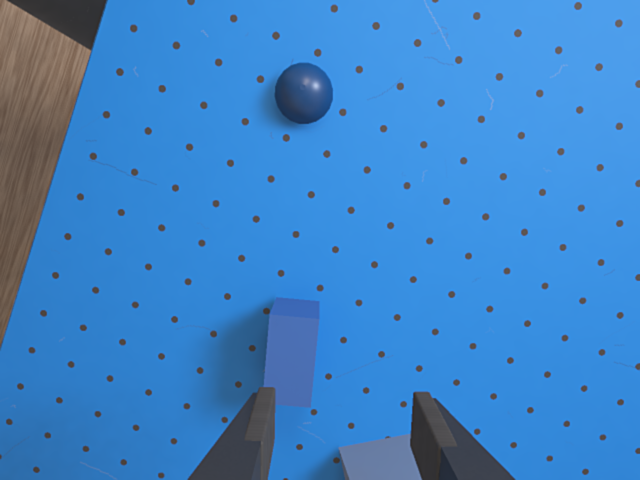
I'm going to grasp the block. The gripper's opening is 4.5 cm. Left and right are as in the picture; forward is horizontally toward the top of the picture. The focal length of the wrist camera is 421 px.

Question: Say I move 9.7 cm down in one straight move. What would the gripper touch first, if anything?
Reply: Nothing
